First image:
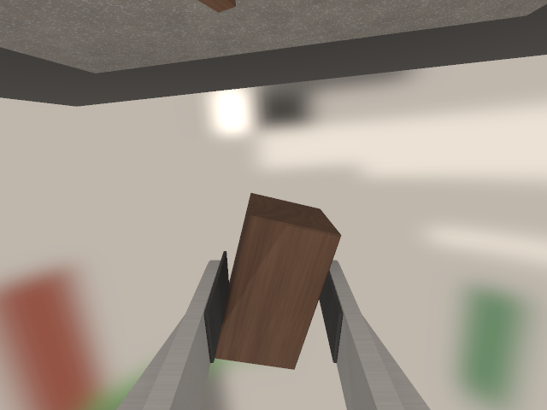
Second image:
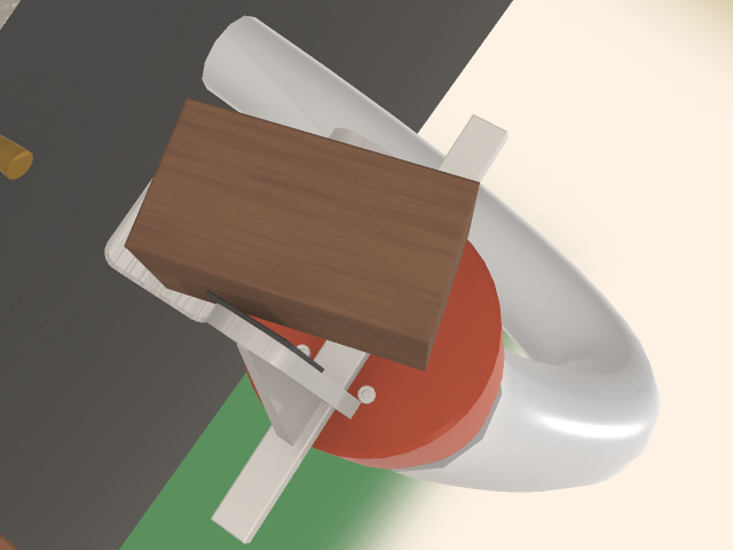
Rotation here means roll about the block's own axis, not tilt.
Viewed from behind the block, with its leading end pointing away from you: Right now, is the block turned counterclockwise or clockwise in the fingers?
clockwise
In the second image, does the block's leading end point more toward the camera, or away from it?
toward
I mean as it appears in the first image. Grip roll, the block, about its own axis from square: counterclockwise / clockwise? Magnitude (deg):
14.5 degrees clockwise
